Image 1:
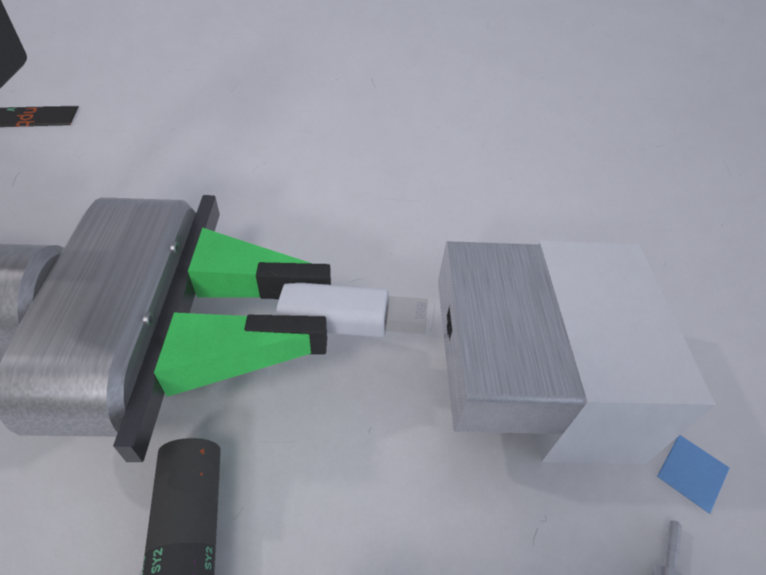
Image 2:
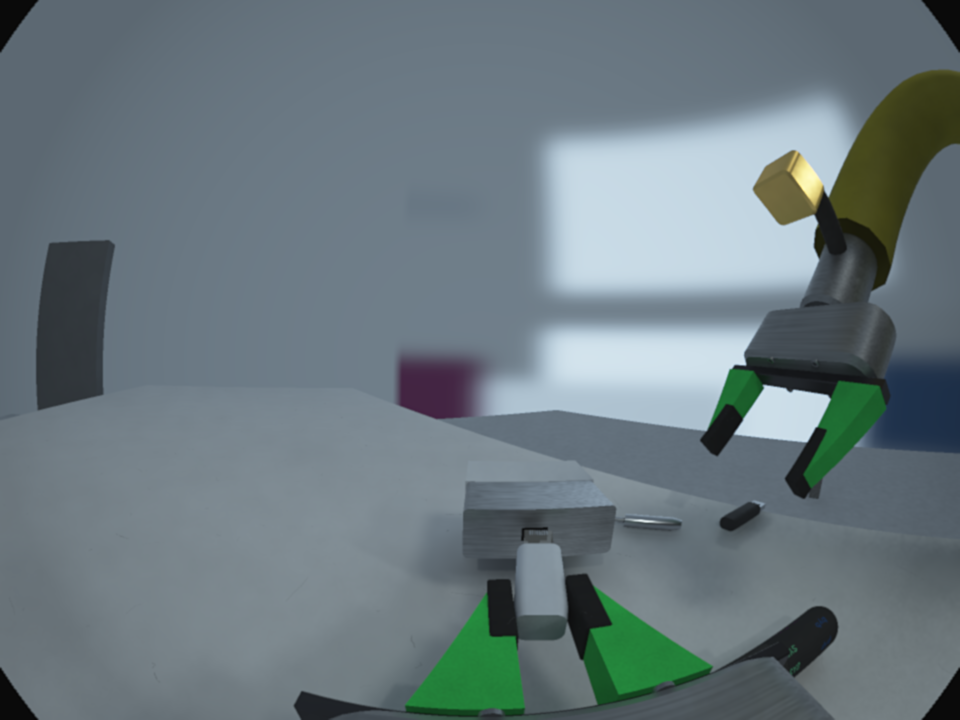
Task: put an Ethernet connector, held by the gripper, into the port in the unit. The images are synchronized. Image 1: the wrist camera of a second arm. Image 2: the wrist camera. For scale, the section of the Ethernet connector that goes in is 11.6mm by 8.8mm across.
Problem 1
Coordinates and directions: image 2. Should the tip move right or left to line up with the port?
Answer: Left
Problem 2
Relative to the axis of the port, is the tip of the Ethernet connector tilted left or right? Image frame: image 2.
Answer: Right
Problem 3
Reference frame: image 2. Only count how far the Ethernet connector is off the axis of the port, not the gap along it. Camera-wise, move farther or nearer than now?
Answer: Farther
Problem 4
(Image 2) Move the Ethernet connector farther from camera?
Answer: Yes
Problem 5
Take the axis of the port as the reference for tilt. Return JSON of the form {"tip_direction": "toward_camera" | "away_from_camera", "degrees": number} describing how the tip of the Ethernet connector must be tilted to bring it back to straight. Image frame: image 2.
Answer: {"tip_direction": "away_from_camera", "degrees": 2}
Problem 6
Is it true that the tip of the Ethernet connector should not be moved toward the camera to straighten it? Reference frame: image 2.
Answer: Yes
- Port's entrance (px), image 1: (449, 323)
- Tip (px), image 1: (426, 316)
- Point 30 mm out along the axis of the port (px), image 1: (369, 320)
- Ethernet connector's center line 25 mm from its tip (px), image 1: (360, 311)
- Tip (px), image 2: (537, 536)
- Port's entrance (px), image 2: (534, 534)
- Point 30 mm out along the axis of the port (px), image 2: (545, 568)
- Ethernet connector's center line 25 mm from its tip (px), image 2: (539, 571)
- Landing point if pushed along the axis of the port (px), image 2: (534, 527)
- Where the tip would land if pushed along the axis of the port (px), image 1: (450, 317)
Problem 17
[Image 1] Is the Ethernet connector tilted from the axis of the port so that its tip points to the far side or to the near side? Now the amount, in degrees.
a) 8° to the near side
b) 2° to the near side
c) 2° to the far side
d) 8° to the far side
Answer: a
